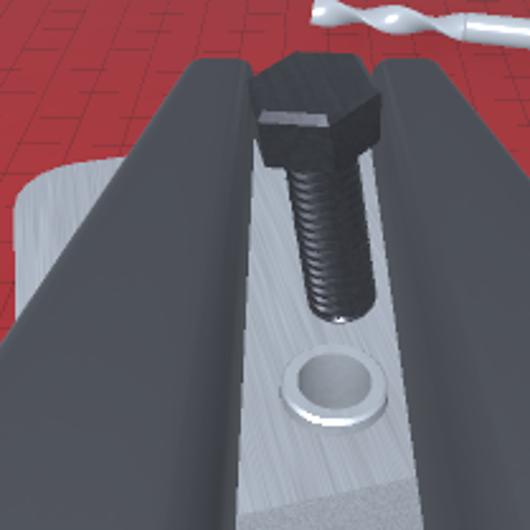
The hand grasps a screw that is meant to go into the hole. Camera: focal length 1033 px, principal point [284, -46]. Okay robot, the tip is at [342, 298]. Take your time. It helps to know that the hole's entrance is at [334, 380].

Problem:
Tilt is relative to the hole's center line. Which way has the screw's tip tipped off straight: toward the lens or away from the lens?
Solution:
Away from the lens, by 4.1°.
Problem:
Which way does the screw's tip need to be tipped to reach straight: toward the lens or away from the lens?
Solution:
Toward the lens, by 4.1°.
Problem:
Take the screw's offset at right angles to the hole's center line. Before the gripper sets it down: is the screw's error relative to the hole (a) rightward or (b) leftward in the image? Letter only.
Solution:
a
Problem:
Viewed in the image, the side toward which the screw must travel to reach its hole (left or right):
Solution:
Left
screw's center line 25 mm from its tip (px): [314, 112]
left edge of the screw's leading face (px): [308, 300]
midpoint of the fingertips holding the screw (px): [312, 103]
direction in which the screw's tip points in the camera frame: [0.14, 0.89, 0.43]
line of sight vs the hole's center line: 45.8°
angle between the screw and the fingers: 86.0°
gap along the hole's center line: 11.7 mm
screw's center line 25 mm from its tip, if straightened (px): [347, 102]
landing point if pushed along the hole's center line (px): [340, 380]
